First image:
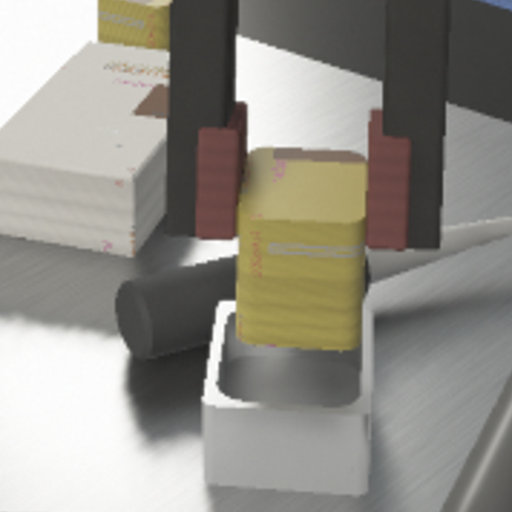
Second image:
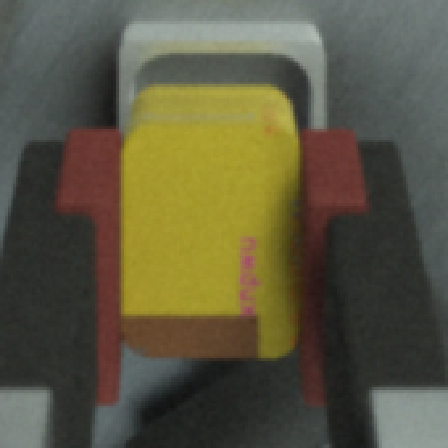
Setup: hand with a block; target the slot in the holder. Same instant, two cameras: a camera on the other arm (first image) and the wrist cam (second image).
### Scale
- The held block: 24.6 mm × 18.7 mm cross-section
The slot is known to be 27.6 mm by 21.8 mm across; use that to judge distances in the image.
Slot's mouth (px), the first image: (291, 354)
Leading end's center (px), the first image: (300, 306)
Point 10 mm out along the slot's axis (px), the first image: (292, 297)
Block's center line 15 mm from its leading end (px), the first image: (303, 218)
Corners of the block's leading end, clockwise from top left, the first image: (245, 264), (363, 271), (361, 352), (234, 344)
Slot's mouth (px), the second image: (221, 167)
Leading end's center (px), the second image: (210, 190)
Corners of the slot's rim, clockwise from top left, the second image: (131, 53), (312, 53), (312, 282), (131, 282)
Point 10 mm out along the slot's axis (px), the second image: (222, 188)
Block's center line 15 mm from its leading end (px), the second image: (210, 226)
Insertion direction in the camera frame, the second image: [0.00, -0.01, 1.00]
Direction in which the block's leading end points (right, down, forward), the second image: [0.00, -0.02, 1.00]
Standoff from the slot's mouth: 8.1 mm
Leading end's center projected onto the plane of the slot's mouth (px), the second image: (210, 173)
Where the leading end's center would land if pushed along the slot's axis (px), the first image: (299, 352)

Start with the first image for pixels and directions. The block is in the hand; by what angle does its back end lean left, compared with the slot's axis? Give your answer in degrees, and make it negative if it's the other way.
0

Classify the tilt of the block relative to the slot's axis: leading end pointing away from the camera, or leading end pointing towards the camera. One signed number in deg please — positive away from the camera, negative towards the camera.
-1

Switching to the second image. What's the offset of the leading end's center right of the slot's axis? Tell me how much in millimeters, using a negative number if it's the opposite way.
-1.3

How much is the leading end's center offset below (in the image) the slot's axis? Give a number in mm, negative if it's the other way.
0.7

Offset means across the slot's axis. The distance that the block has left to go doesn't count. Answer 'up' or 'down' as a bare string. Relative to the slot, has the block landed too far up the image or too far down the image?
down
